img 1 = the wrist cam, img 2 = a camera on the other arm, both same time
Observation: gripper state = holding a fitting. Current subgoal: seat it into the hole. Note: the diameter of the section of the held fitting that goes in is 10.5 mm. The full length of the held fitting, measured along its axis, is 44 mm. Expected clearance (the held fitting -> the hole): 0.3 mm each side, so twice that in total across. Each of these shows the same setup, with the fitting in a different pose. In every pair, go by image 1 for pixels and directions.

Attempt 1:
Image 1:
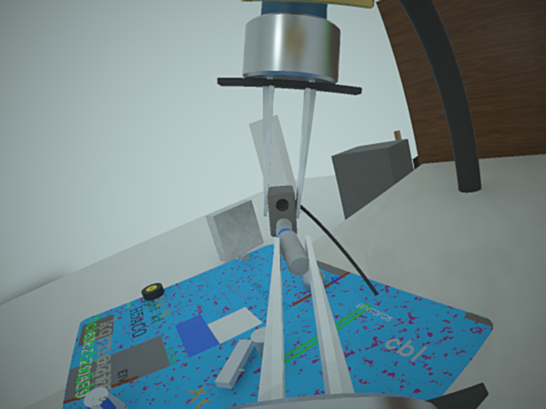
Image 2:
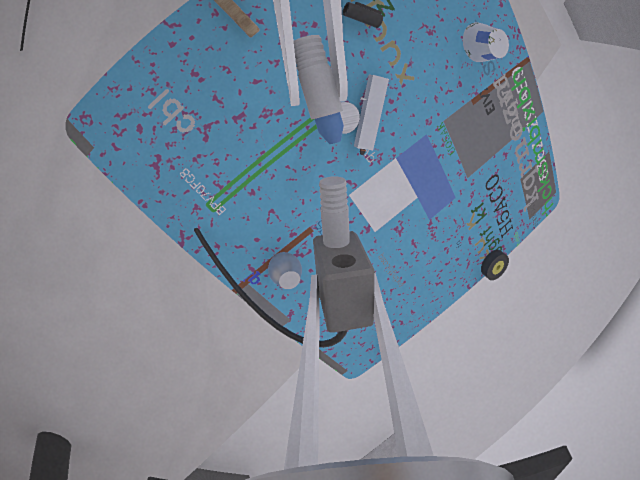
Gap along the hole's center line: 53 mm

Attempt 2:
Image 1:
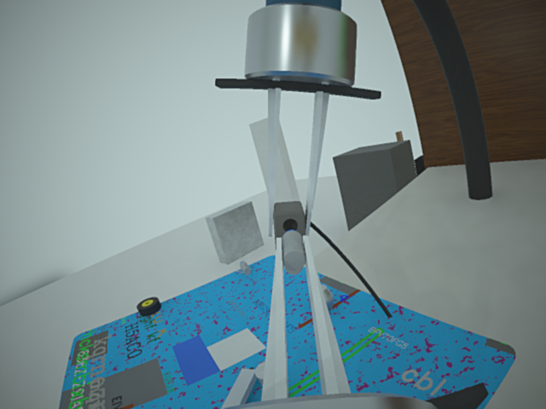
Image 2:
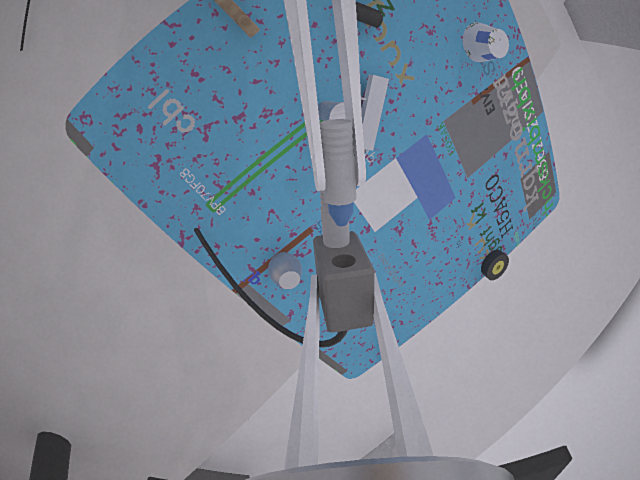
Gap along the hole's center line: 19 mm

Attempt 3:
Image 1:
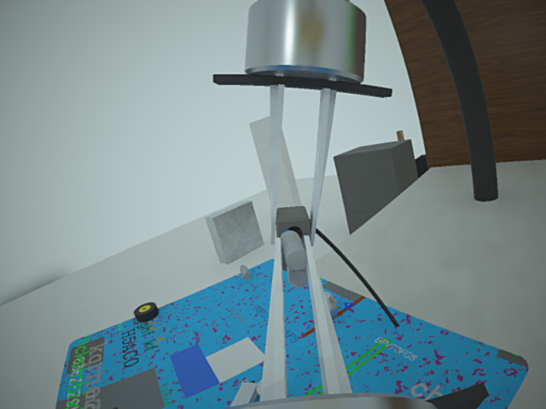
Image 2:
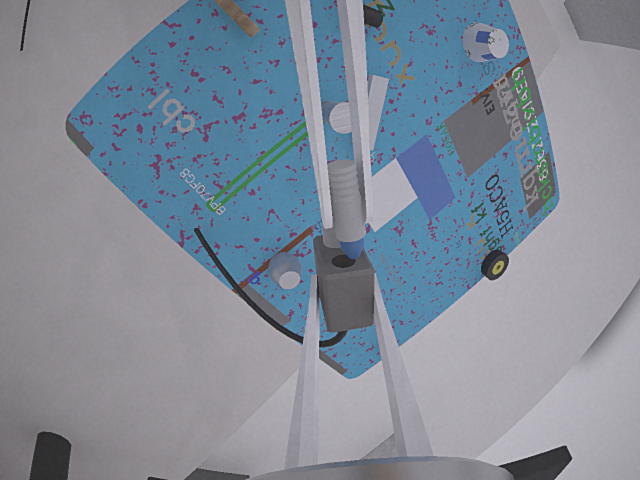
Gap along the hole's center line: 2 mm
